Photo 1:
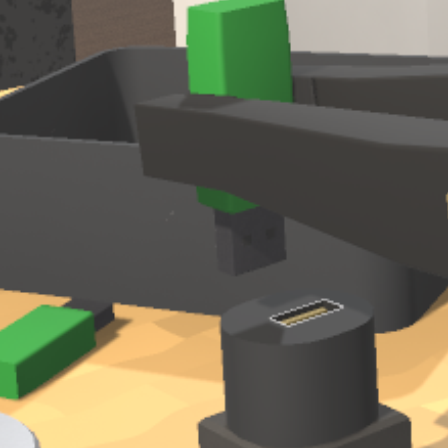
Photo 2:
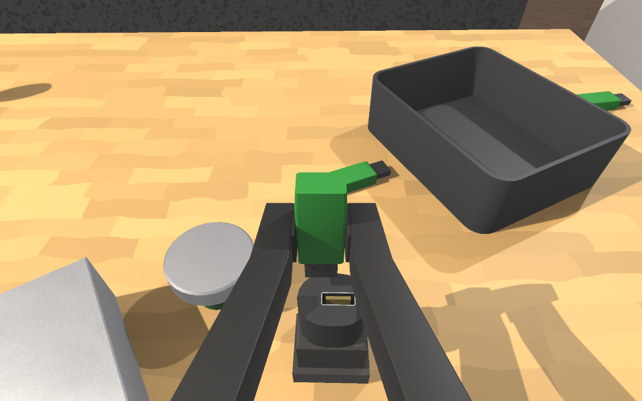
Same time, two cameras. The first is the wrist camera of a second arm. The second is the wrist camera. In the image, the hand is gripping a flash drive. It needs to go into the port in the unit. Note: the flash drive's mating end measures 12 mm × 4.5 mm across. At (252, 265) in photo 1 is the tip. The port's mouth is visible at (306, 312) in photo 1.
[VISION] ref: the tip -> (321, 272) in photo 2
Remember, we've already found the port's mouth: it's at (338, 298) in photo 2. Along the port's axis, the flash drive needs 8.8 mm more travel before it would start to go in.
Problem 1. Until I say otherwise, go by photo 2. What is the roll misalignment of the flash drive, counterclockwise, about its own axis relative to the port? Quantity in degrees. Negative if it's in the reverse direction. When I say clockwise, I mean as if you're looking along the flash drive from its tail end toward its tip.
1

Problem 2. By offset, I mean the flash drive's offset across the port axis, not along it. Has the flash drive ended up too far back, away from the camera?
Yes

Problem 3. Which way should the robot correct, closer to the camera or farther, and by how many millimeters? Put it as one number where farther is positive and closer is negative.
-5.7 mm

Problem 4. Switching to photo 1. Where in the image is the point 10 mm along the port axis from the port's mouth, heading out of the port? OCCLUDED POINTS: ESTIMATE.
(303, 257)

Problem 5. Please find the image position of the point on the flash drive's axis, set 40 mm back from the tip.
(238, 39)

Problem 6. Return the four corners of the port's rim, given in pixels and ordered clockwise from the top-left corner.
(270, 318), (324, 300), (343, 307), (288, 325)

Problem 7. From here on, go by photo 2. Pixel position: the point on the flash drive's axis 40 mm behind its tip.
(320, 198)

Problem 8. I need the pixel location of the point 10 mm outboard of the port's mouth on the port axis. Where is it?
(339, 284)

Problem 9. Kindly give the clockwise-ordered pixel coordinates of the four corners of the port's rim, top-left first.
(322, 292), (354, 293), (354, 304), (322, 304)

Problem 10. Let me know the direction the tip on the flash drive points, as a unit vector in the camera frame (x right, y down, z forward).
[0.00, 0.70, 0.72]

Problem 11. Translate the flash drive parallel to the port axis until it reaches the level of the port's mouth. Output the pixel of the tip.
(321, 285)

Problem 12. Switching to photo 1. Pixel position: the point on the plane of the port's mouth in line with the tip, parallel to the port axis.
(255, 313)
